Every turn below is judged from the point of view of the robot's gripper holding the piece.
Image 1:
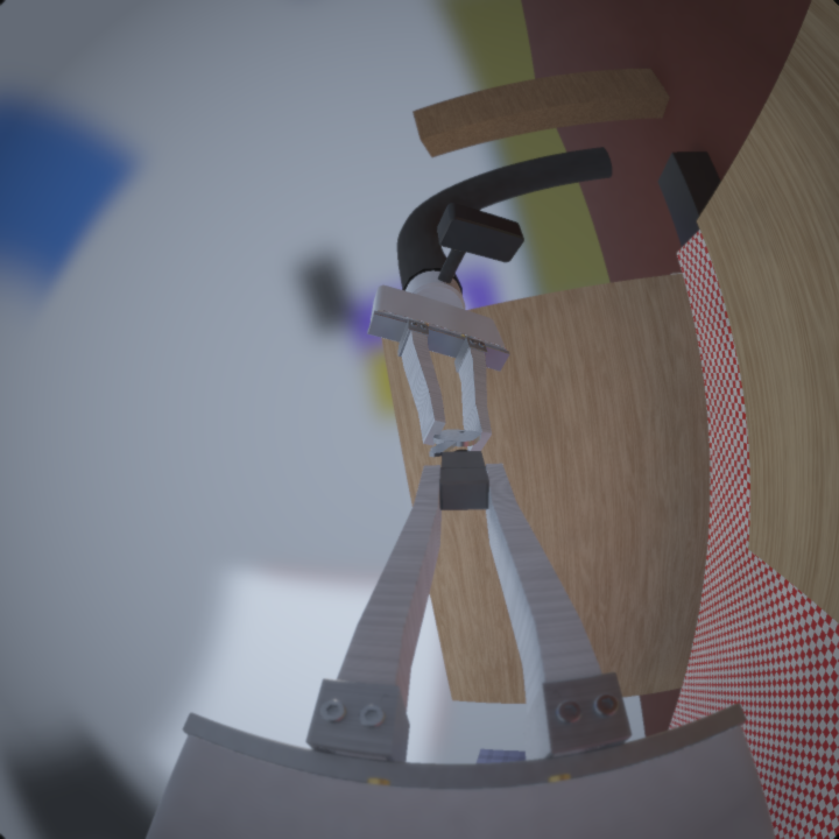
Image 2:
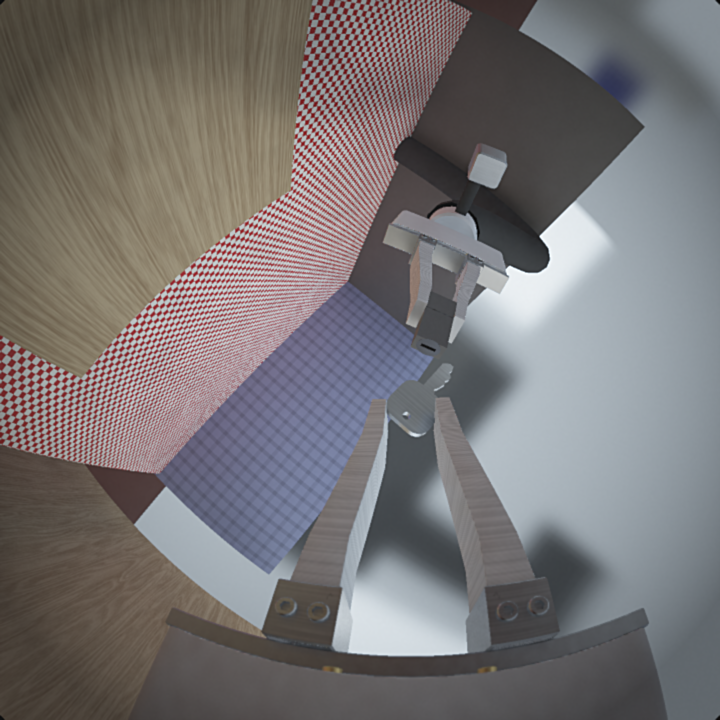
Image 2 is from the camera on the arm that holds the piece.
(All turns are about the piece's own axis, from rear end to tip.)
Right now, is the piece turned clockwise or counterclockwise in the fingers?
Clockwise

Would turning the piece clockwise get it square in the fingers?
No
